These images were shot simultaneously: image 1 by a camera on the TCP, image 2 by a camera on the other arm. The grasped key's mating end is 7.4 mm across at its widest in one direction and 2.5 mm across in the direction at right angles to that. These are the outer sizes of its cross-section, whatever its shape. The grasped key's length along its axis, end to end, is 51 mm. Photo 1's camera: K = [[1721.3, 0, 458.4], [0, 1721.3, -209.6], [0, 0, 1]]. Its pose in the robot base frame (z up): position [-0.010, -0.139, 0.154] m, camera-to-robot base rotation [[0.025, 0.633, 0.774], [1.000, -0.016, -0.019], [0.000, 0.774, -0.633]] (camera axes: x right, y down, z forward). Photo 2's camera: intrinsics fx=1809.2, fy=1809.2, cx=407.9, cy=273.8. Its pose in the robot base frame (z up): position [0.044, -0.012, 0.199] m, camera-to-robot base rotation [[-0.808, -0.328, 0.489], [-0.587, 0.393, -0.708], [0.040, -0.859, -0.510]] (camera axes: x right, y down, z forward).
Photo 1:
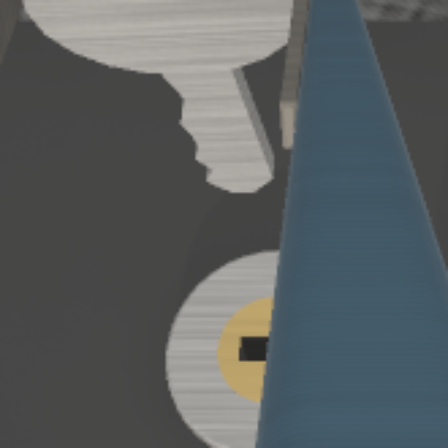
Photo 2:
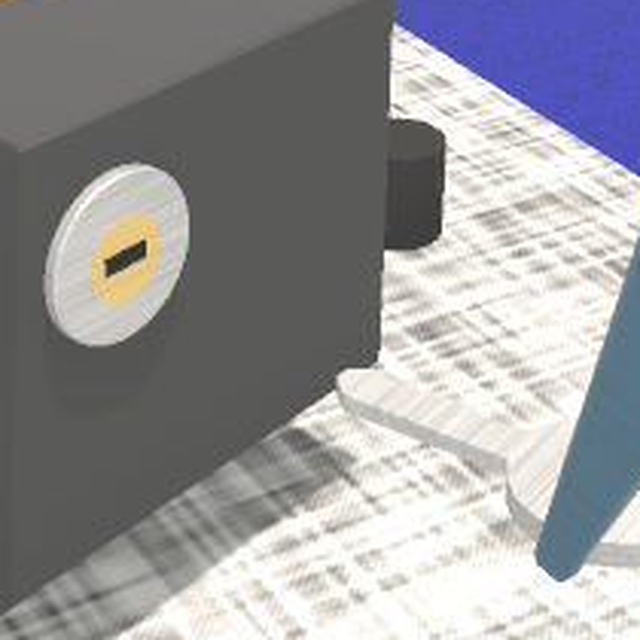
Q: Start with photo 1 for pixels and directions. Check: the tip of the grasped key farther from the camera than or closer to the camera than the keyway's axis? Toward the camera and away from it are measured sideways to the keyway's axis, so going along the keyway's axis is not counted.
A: Farther
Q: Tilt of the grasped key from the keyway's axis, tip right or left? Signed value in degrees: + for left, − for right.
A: -5
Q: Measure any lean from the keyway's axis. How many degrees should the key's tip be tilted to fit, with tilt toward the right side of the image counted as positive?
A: -5°
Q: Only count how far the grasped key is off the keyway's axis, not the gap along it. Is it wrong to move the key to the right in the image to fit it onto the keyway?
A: Yes
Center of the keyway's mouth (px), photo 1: [271, 349]
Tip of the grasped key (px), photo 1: [244, 182]
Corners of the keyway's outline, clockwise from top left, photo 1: [240, 337], [304, 337], [303, 361], [238, 361]
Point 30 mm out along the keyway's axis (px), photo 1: [249, 245]
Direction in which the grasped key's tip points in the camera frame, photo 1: [0.09, 0.63, 0.77]
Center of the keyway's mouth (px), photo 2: [125, 258]
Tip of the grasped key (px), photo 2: [340, 381]
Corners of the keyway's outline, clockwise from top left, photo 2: [103, 260], [145, 238], [146, 257], [104, 279]
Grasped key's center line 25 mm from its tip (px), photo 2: [510, 448]
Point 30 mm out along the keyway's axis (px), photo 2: [290, 335]
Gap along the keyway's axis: 0.039 m
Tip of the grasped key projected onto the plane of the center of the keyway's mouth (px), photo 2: [126, 279]
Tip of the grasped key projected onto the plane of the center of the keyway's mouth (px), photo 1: [274, 322]
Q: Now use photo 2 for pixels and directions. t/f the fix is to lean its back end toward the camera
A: true
